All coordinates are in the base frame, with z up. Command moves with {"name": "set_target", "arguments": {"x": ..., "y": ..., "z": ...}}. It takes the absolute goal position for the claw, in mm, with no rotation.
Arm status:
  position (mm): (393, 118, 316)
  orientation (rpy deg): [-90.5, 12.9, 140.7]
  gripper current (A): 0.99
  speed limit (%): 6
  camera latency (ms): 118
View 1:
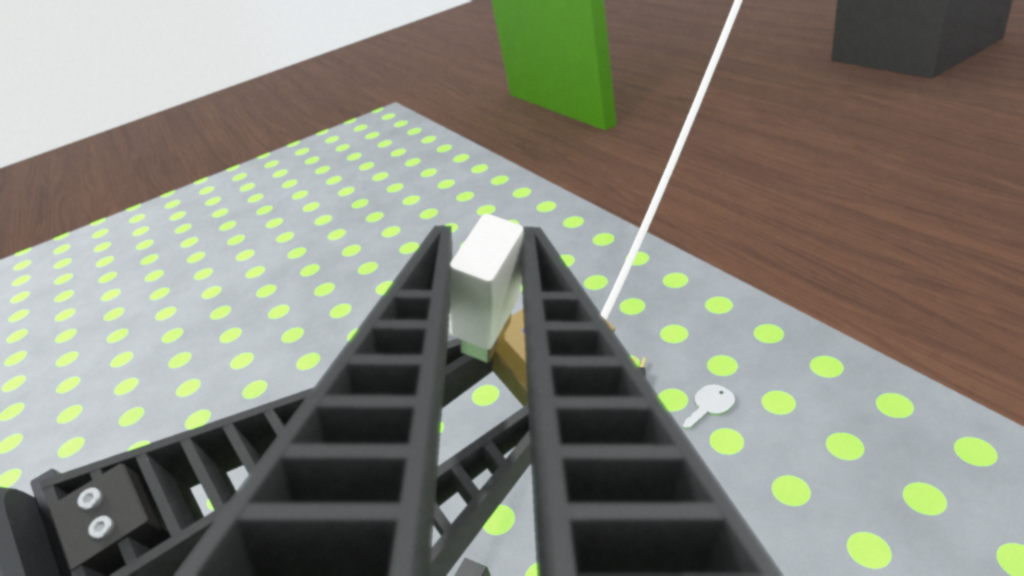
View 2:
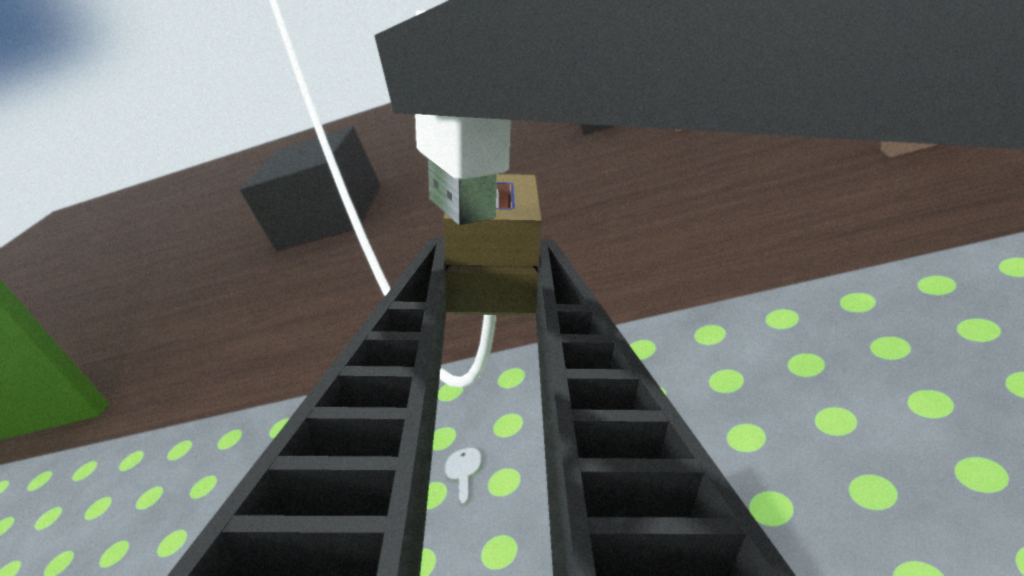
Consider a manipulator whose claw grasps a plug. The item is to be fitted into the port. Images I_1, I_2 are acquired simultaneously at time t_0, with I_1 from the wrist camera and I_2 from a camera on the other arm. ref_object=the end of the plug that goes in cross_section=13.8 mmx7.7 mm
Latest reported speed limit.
6%
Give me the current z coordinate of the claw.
316
